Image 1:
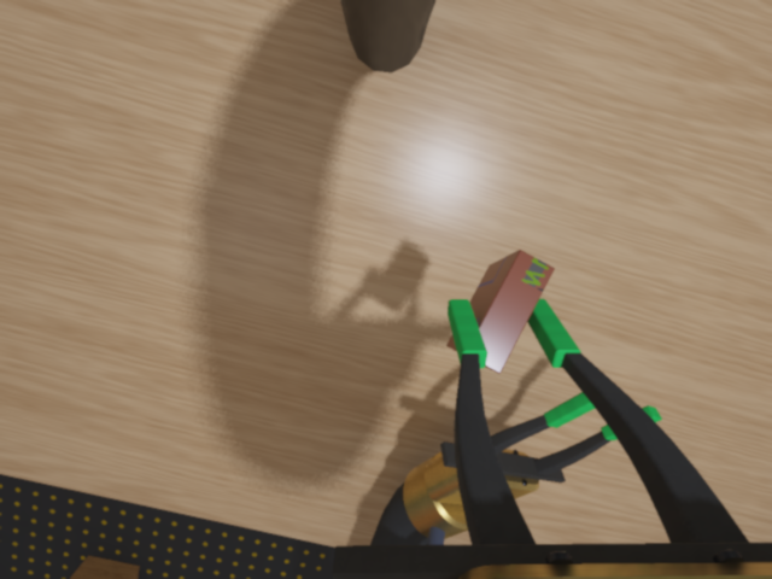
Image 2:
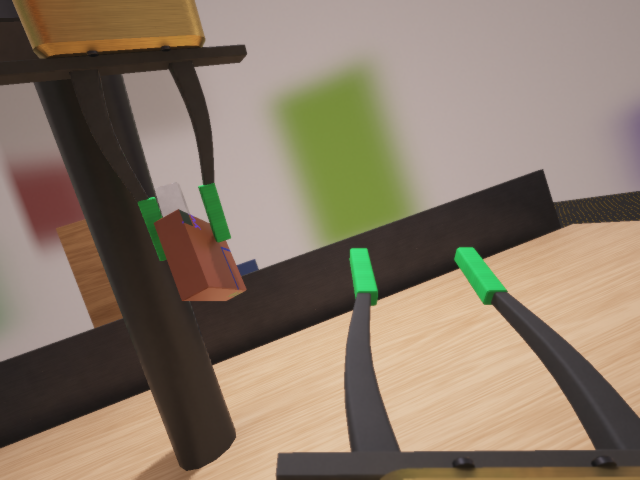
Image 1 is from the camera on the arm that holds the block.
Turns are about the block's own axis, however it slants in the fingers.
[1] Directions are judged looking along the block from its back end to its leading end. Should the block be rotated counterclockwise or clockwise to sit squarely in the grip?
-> counterclockwise

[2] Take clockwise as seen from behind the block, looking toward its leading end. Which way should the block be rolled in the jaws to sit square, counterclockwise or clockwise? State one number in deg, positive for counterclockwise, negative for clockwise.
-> 29

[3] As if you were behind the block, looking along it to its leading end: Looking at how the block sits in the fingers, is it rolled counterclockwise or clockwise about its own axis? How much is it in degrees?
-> 29° clockwise
